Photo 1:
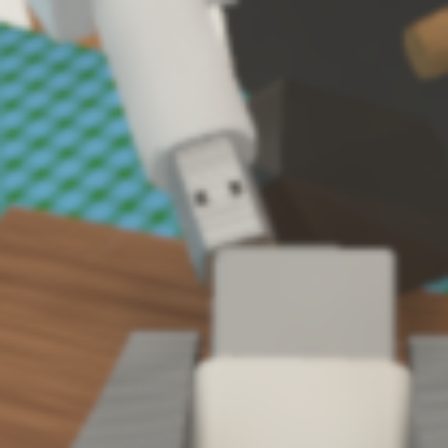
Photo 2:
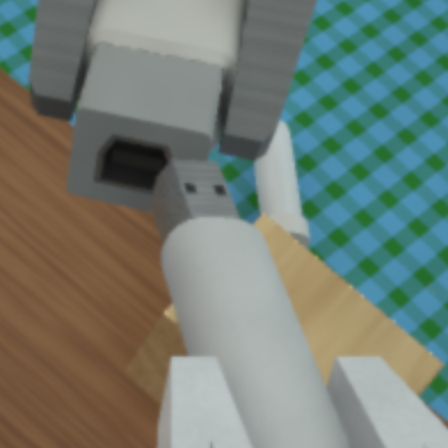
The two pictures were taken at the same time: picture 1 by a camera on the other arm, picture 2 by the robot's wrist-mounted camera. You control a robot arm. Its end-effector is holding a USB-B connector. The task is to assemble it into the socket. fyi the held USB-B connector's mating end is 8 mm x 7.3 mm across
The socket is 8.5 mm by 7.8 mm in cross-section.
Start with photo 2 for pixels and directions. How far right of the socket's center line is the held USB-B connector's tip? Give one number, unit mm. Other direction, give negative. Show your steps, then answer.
Tip at (187, 182), socket at (135, 165)
Gap along the axis ≈ 3.2 mm
Pushed straight in, it lands at (190, 164)
Its miss has a component of 53.4 px right
Scale that way ≈ 8.17 px/mm
Offset = 53.4 / 8.17 = 6.5 mm
Answer: 6.5
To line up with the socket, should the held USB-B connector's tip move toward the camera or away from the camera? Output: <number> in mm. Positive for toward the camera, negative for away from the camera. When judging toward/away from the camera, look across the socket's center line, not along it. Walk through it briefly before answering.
Photo 2: tip at (187, 182), socket at (135, 165)
Photo 1: tip at (238, 260), socket at (304, 301)
Let g be the gap along the axis, d the offset away from photo 2's camera, and s the offset to the right in photo 2
s ≈ 6.5 mm
In photo 2 it looks 0.5 mm out along the axis: 0.71 g + 0.7 d - 0.02 s = 0.5
In photo 1 it looks 3.9 mm out along the axis: 0.78 g - 0.62 d = 3.9
Solving: g = 3.2 mm, d = -2.3 mm
Answer: -2.3
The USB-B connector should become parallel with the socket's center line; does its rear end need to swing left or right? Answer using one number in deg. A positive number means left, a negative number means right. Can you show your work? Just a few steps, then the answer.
Tip at (187, 182)
30 mm back along its center line: (254, 370)
If it were straight, that would be at (150, 384)
The difference has a component of 98.5 px right
At about 10.19 px/mm, that's 98.5 / 10.19 = 9.7 mm
Its rear end leans asin(9.7 / 30) = 19° that way, so its tip points left
Answer: 19
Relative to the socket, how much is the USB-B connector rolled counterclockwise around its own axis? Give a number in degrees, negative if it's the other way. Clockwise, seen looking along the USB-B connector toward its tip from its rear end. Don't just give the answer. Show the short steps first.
Across its tip, its midline runs from (155, 180) to (219, 184)
Matched to the socket, that would run from (155, 182) to (219, 182)
So it's rolled about 4° clockwise
Answer: -4
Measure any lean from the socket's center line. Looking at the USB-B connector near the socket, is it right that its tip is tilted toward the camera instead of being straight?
No
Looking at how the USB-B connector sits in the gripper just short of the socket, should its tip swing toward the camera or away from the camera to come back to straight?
Its tip should swing 9° toward the camera.
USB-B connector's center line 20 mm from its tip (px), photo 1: (181, 100)
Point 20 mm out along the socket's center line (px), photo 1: (307, 150)
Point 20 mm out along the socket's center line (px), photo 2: (107, 285)
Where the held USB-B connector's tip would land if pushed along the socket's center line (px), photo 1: (237, 286)
